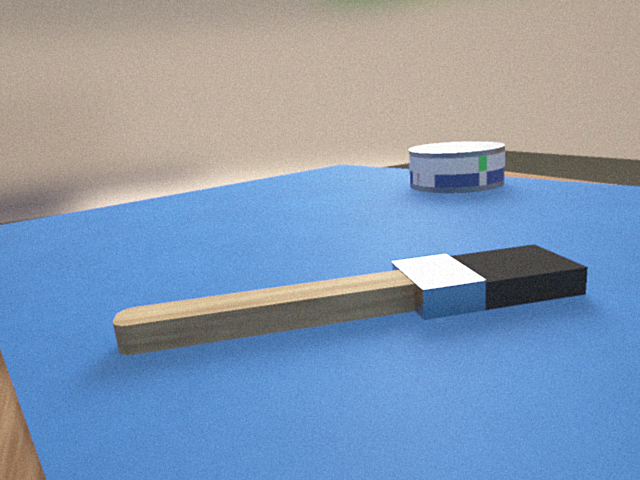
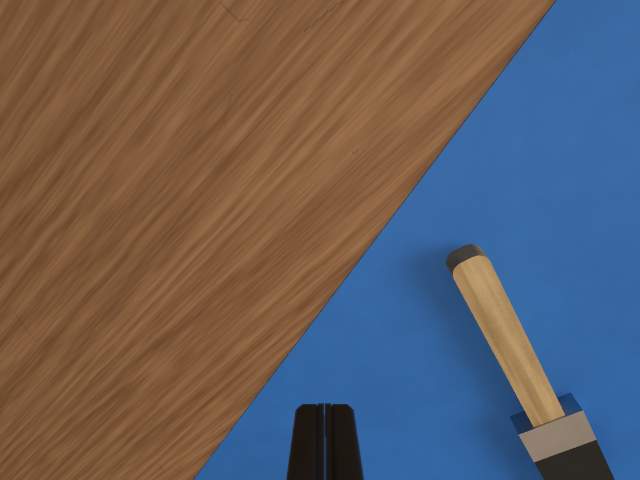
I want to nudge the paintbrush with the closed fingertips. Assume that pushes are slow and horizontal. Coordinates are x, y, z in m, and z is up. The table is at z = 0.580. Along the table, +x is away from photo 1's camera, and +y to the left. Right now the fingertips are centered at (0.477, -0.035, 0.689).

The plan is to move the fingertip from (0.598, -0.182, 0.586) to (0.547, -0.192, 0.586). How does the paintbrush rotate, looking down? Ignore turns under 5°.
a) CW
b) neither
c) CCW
a
